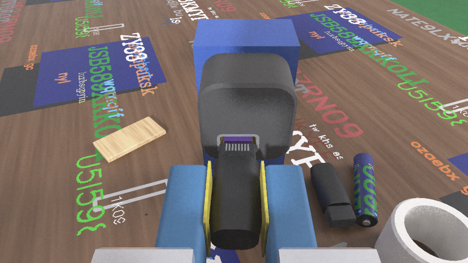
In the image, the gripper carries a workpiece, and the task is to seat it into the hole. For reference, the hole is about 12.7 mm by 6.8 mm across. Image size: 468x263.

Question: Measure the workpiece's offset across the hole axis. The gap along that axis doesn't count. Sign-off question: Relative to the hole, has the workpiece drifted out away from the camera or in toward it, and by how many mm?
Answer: Out away from the camera, 1 mm
